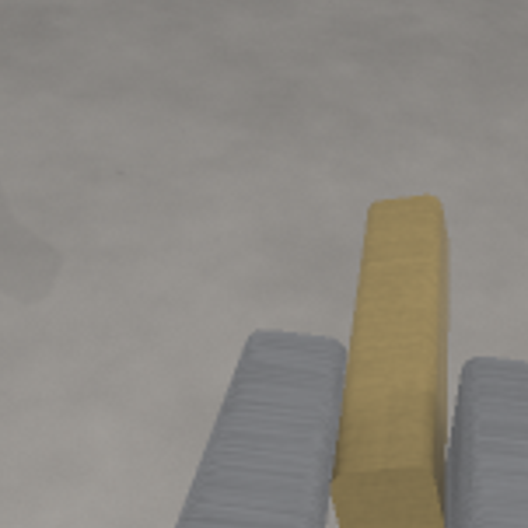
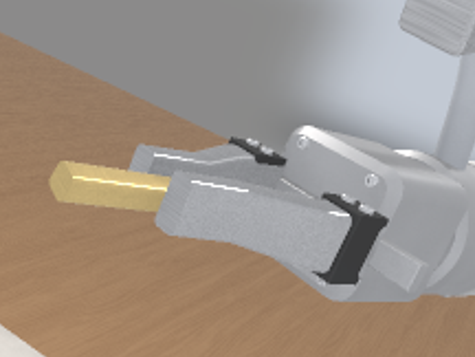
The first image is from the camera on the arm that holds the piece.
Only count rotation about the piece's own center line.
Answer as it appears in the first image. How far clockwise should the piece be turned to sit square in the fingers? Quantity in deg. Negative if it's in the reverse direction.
16
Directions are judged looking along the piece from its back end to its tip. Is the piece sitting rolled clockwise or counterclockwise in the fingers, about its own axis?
Counterclockwise
